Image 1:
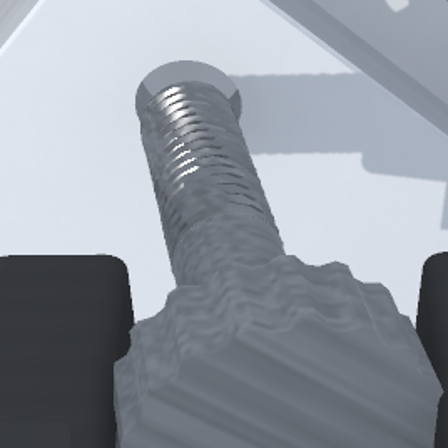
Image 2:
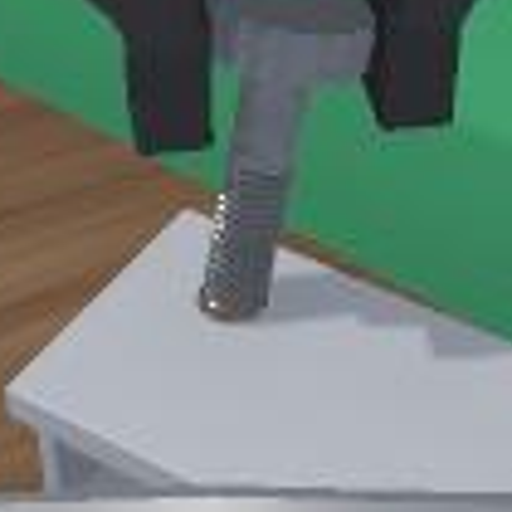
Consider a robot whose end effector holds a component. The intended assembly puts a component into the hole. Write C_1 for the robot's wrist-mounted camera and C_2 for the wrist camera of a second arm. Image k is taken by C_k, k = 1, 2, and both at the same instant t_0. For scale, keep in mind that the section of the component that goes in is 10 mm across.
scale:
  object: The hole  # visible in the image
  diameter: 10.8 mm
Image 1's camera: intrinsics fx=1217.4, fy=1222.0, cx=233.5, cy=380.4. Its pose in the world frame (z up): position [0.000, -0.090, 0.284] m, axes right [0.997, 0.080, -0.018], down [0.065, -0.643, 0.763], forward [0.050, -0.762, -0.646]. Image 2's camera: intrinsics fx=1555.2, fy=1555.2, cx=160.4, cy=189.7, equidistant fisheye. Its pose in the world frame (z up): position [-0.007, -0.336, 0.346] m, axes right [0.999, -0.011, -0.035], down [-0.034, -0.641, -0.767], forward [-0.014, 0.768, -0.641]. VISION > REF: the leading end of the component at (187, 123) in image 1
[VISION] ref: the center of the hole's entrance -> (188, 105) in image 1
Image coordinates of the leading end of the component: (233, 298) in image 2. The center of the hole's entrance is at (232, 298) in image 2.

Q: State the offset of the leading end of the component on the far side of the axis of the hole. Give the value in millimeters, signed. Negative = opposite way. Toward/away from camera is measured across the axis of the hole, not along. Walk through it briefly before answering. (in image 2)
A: Image 2: leading end at (233, 298), hole at (232, 298)
Image 1: leading end at (187, 123), hole at (188, 105)
Let g be the gap along the axis, d the offset away from image 2's camera, and s the offset to the right in image 2
s ≈ 0.1 mm
In image 2 it looks 0.1 mm out along the axis: 0.72 g + 0.69 d = 0.1
In image 1 it looks 1.8 mm out along the axis: 0.6 g - 0.8 d + 0.03 s = 1.8
Solving: g = 1.3 mm, d = -1.2 mm
Answer: -1.2
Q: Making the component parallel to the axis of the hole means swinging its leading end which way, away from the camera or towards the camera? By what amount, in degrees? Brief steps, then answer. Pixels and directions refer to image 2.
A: If it were straight, the component would be seen about 46° from end-on
It's seen about 57° from end-on
Its tail end leans 57 - 46 = 11° away from the camera, so its leading end points towards the camera
Answer: Away, 11°
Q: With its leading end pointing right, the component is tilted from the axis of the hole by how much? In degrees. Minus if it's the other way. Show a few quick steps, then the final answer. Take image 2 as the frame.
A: Leading end at (233, 298)
30 mm back along its center line: (268, 122)
If it were straight, that would be at (232, 140)
The difference has a component of 36.2 px right
At about 7.19 px/mm, that's 36.2 / 7.19 = 5.0 mm
Its tail end leans asin(5.0 / 30) = 10° that way, so its leading end points left
Answer: -10
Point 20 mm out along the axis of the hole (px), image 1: (179, 242)
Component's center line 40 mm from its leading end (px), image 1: (262, 376)
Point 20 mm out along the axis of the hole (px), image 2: (232, 197)
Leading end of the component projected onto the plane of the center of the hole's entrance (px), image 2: (233, 304)
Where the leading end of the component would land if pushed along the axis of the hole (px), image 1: (188, 115)
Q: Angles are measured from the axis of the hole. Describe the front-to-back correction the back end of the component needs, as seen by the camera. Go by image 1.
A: Leaning away from the camera
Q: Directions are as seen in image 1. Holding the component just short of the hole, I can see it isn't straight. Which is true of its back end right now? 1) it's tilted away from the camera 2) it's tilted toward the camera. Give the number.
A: 2
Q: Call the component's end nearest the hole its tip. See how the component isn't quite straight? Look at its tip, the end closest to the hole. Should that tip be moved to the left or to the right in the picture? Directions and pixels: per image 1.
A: Right
